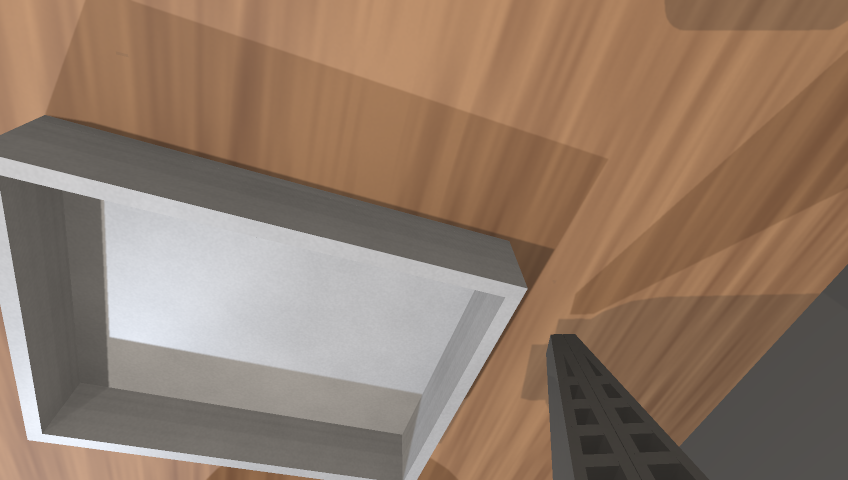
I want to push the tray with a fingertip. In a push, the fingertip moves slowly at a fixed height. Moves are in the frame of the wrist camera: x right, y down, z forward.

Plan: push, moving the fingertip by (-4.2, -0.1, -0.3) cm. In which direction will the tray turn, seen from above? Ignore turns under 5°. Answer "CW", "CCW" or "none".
none
